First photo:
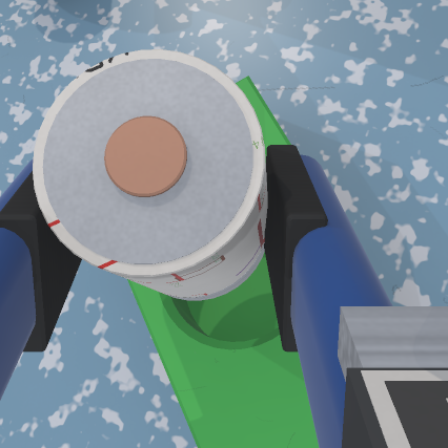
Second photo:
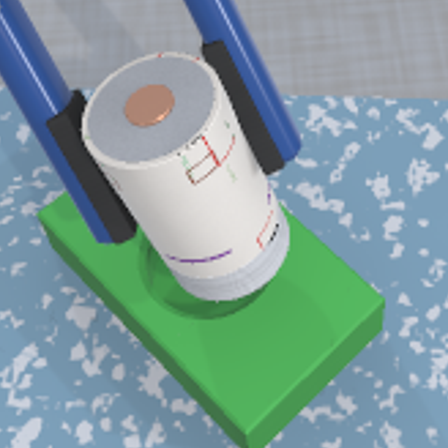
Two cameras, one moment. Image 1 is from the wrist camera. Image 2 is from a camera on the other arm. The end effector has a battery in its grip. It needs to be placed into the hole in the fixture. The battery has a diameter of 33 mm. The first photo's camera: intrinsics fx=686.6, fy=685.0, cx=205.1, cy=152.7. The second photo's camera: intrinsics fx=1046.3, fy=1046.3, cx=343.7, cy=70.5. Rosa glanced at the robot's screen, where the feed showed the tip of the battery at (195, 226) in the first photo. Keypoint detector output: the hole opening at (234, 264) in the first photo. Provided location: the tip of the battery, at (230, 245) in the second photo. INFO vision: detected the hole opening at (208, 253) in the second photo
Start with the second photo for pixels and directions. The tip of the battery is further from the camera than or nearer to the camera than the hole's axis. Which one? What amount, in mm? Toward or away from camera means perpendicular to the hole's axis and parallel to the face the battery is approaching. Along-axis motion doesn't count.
Nearer, 5.4 mm

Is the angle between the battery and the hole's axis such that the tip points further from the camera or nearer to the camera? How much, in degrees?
Nearer, 7.9 degrees

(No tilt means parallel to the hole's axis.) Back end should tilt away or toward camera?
toward

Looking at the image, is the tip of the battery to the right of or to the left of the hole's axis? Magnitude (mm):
Right, 6.3 mm

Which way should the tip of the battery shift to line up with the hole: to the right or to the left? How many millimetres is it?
Left, 6.3 mm

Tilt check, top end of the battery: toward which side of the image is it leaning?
Left

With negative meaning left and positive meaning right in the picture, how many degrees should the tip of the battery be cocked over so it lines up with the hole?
-11.5°

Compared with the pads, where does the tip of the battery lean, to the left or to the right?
Left
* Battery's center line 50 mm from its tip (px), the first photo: (159, 175)
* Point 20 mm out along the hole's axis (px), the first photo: (210, 240)
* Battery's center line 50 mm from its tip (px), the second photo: (167, 135)
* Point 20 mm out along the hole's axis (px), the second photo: (201, 220)
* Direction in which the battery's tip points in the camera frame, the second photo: [0.21, 0.63, 0.74]
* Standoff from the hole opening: 12.6 mm
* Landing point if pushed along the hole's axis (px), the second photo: (233, 266)
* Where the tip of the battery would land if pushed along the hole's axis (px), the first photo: (211, 241)

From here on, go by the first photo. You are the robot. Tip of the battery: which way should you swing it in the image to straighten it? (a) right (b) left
a

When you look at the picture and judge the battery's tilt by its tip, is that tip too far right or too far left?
The tip is too far left.
